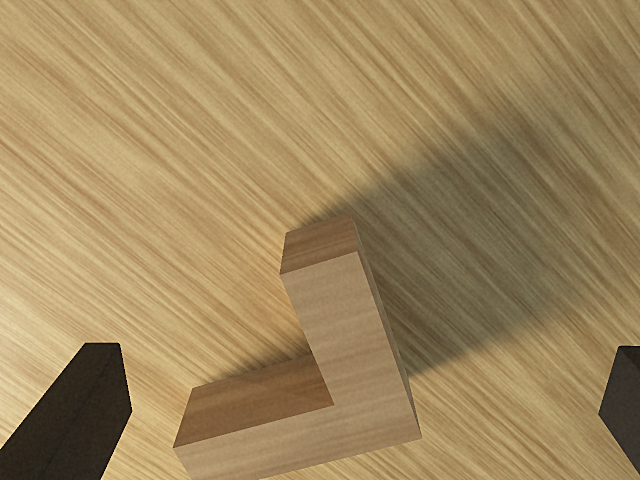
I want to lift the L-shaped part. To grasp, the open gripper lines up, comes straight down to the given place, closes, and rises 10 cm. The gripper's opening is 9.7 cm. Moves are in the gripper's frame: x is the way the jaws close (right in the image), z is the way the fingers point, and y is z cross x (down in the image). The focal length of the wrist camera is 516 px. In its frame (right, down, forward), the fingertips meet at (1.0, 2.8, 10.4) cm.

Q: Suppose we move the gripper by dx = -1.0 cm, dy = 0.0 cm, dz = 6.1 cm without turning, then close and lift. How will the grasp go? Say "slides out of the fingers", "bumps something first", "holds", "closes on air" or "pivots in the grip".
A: holds

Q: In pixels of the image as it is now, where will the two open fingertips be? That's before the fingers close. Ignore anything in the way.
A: (163, 248) and (476, 250)

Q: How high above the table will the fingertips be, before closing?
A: 2.4 cm
